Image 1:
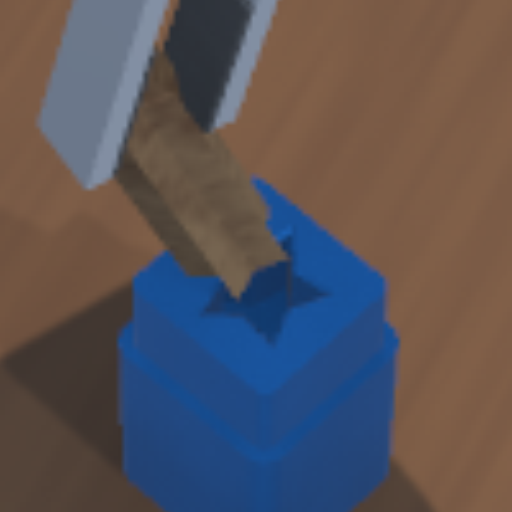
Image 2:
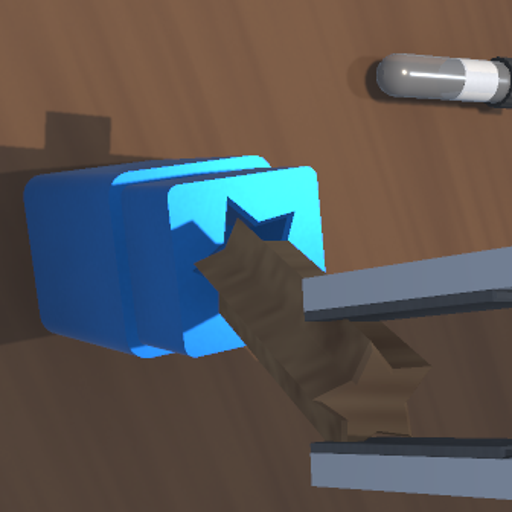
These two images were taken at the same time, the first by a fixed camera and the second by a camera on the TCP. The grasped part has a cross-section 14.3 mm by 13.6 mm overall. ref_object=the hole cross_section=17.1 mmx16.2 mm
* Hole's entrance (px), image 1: x=259, y=284
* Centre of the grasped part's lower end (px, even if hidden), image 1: x=238, y=253
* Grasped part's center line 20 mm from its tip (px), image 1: x=186, y=179
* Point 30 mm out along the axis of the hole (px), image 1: x=262, y=159
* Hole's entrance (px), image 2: x=252, y=260
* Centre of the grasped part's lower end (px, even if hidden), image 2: x=242, y=265
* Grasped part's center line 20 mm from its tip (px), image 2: x=295, y=320
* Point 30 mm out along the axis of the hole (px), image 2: x=384, y=272
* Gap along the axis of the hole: 3 mm
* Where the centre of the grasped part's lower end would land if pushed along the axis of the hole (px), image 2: x=229, y=264
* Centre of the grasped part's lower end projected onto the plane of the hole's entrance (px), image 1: x=238, y=266
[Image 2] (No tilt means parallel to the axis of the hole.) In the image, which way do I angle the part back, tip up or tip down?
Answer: Tip down
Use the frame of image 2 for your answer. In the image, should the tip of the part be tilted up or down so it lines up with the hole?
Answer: down
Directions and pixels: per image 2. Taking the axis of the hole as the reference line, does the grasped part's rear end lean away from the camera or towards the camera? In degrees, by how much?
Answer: 9.5 degrees towards
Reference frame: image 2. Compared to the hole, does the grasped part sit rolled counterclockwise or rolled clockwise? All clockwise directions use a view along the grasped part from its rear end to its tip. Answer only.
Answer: Clockwise
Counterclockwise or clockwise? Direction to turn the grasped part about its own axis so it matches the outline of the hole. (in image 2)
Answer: Counterclockwise
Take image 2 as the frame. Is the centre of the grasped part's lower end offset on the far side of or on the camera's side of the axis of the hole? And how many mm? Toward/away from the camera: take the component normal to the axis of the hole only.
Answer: 4 mm to the camera's side
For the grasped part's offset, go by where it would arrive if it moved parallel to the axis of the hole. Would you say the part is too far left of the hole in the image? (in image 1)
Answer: Yes
